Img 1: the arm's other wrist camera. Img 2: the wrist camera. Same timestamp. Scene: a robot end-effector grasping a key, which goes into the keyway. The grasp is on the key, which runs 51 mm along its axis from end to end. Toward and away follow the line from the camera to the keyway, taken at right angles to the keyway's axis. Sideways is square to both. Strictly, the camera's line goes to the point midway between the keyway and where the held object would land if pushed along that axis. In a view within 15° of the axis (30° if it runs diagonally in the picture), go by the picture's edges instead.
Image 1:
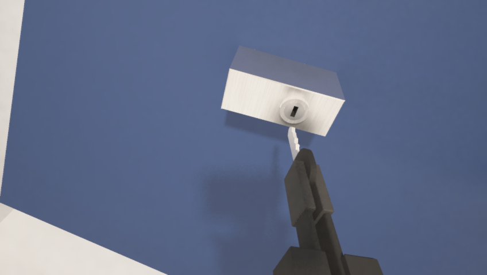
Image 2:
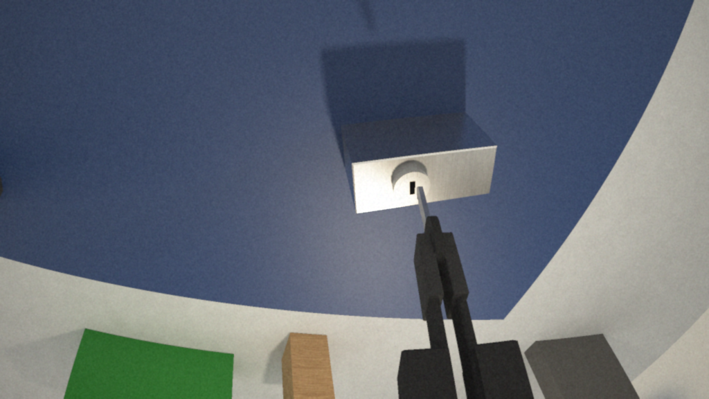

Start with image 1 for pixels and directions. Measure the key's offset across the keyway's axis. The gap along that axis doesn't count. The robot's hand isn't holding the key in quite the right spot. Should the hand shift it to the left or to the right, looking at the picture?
It should shift it to the right.

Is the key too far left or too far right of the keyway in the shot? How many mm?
Left, 2 mm

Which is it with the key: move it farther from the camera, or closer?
Move it closer to the camera, 6 mm.

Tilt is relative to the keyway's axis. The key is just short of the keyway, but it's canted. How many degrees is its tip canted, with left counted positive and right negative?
+8°

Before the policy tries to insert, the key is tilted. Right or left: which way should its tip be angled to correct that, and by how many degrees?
Right, 8 degrees

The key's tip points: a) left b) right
a
